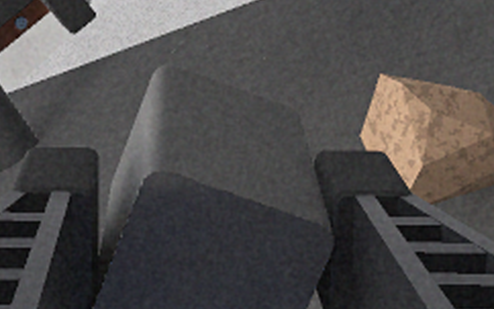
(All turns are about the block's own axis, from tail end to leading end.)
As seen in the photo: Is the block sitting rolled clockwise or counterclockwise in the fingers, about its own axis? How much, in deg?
Clockwise, 19°
